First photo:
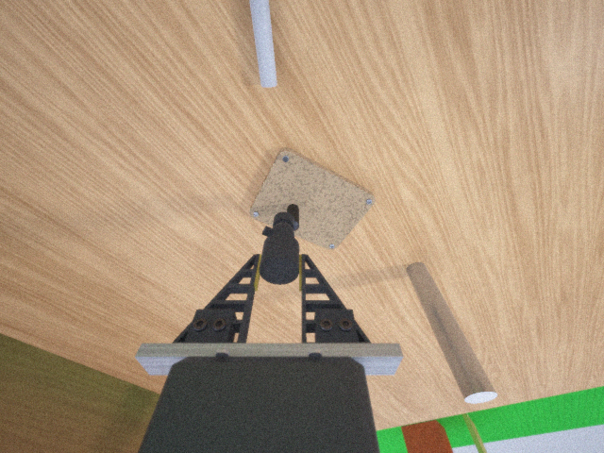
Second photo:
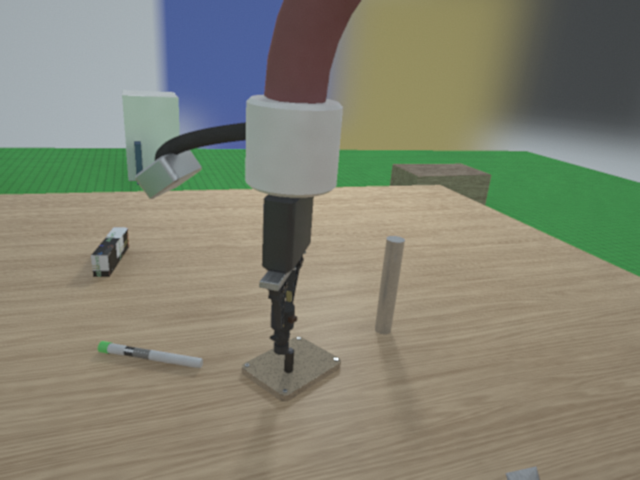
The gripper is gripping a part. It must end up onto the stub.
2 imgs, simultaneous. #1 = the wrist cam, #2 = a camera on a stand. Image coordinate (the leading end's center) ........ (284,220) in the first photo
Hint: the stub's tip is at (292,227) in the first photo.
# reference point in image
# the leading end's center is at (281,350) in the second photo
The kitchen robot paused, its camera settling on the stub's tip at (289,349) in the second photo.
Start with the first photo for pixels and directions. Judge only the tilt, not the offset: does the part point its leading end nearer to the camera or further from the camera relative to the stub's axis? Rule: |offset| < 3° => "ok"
ok

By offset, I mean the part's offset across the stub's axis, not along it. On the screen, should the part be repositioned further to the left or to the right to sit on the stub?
It should be repositioned further to the right.

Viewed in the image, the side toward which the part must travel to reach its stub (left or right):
Right

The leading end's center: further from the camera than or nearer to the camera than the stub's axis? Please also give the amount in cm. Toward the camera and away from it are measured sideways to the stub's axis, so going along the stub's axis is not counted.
Nearer, 0.63 cm
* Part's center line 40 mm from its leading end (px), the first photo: (279,262)
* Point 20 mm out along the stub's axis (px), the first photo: (292,246)
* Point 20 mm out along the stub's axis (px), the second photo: (290,330)
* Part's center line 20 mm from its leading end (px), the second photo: (281,332)
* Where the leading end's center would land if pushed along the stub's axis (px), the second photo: (281,351)
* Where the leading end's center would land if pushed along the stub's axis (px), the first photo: (284,219)
